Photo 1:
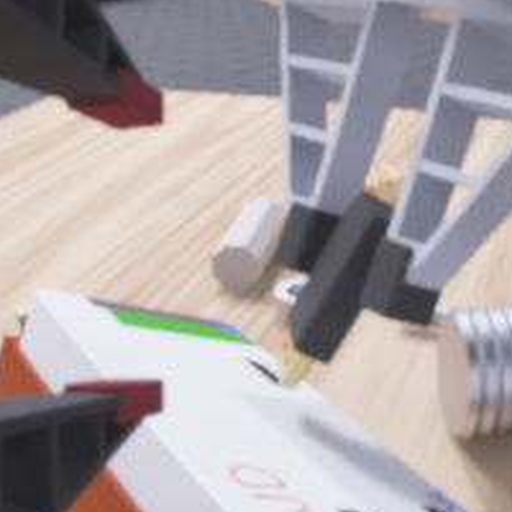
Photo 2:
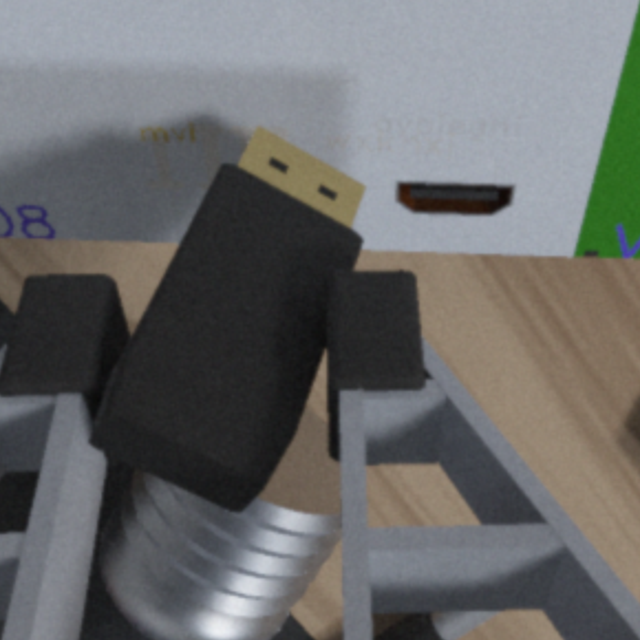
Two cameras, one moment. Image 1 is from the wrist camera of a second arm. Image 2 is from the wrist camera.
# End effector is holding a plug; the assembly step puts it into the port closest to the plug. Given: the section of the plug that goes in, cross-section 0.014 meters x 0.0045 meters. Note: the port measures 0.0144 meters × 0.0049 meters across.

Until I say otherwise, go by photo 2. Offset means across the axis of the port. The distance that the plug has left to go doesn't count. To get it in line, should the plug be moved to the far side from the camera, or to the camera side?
To the far side from the camera, 11 mm.
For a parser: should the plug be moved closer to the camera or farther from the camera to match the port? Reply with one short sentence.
It should be moved farther from the camera.
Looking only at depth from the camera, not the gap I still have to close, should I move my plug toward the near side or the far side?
Toward the far side.
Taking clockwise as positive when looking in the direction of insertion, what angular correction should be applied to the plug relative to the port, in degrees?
-26°
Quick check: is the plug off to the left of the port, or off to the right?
It's off to the left.
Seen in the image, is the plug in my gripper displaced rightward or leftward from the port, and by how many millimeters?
Leftward, 18 mm
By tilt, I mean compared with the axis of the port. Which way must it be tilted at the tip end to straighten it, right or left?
left
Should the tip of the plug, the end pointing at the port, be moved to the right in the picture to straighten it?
No
